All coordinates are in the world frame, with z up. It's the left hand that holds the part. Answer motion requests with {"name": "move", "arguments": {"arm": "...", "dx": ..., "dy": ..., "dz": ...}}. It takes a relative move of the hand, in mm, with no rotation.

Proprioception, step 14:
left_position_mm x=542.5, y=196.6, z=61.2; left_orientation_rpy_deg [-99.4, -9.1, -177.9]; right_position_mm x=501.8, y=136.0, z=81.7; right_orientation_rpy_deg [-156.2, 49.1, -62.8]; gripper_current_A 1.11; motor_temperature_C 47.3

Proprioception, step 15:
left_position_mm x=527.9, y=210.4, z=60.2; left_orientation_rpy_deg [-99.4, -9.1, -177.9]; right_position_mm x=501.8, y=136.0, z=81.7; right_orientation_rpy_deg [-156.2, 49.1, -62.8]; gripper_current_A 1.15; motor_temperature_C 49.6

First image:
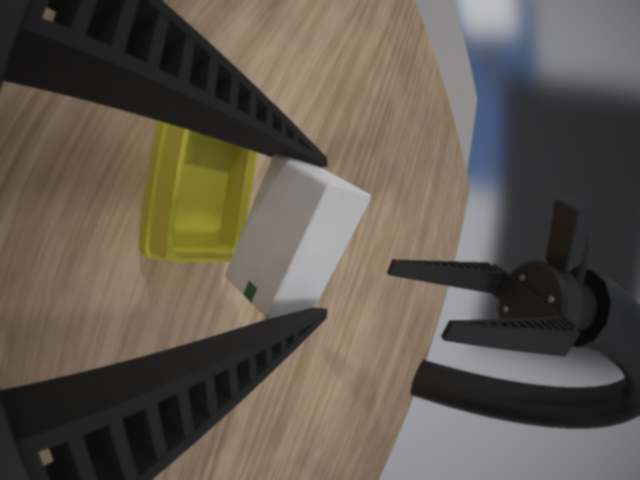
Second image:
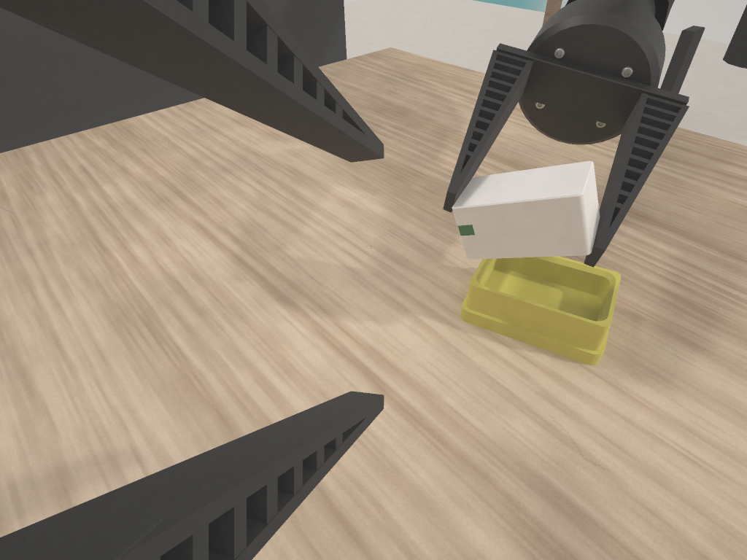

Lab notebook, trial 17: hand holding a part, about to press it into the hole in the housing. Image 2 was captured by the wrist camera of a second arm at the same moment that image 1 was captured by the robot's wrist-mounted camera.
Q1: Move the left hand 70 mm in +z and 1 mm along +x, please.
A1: {"name": "move", "arguments": {"arm": "left", "dx": 1.0, "dy": 0.0, "dz": 70.0}}
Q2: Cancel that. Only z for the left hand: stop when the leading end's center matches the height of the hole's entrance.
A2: {"name": "move", "arguments": {"arm": "left", "dx": 0.0, "dy": 0.0, "dz": -25.8}}
